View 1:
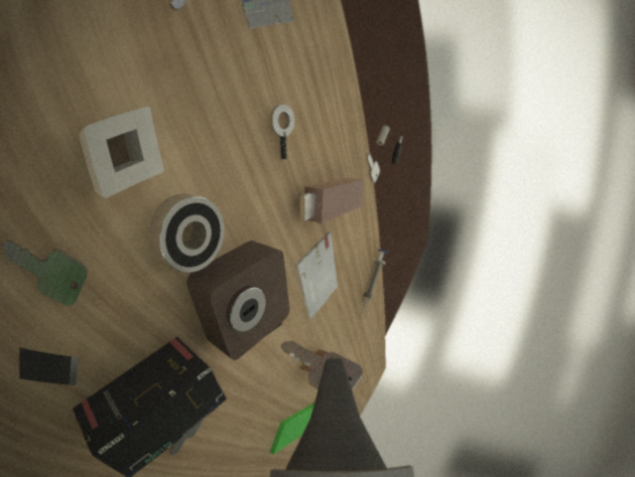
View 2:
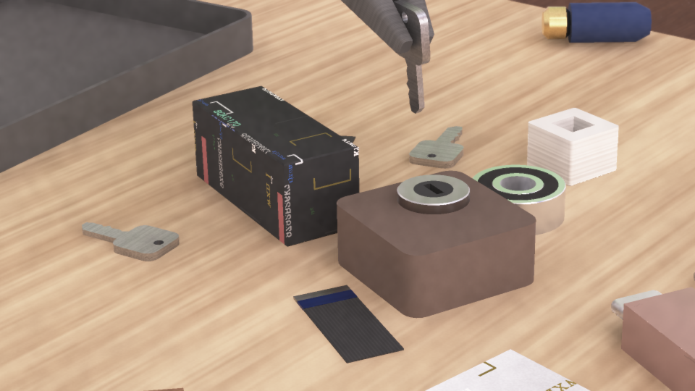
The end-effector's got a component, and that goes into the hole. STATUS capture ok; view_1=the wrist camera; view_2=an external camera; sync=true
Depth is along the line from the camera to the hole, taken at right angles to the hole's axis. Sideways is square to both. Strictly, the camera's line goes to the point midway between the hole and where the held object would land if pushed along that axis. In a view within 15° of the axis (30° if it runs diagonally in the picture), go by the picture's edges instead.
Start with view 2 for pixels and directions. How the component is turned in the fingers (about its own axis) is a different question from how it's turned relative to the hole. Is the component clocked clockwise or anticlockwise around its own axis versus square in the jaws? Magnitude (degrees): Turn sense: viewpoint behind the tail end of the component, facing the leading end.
0 degrees
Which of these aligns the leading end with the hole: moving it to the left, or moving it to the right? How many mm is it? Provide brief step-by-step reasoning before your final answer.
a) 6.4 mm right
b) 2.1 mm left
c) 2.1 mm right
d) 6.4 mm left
Leading end at (416, 111), hole at (433, 188)
Gap along the axis ≈ 29.7 mm
Pushed straight in, it lands at (416, 185)
Its miss has a component of 17.2 px to the left
Scale that way ≈ 2.68 px/mm
Offset = 17.2 / 2.68 = 6.4 mm
Answer: a
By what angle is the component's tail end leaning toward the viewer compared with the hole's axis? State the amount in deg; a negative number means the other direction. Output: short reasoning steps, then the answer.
Leading end at (416, 111)
30 mm back along its center line: (410, 35)
If it were straight, that would be at (416, 33)
The difference has a component of 1.3 px toward the viewer
At about 0.9 px/mm, that's 1.3 / 0.9 = 1.4 mm
Its tail end leans asin(1.4 / 30) = 3° that way, so its leading end points away from the viewer
Answer: 3
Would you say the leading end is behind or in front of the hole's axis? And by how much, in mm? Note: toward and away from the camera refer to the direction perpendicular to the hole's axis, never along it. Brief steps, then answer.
View 2: leading end at (416, 111), hole at (433, 188)
View 1: leading end at (282, 344), hole at (249, 310)
Let g be the gap along the axis, d the offset away from view 2's camera, and s the offset to the right in view 2
s ≈ -6.4 mm
In view 2 it looks 28.3 mm out along the axis: 0.91 g + 0.41 d = 28.3
In view 1 it looks 22.7 mm out along the axis: 0.78 g - 0.58 d - 0.24 s = 22.7
Solving: g = 29.6 mm, d = 3.3 mm
Answer: behind, 3.3 mm
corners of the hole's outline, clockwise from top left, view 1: (242, 312), (254, 303), (255, 308), (243, 317)
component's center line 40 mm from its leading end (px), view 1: (352, 384)
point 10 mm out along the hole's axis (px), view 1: (261, 317)
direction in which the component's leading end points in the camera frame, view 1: [-0.83, -0.30, 0.48]
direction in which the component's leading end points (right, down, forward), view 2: [0.09, 0.89, 0.45]
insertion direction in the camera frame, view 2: [0.02, 0.91, 0.41]
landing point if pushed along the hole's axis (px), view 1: (242, 321)
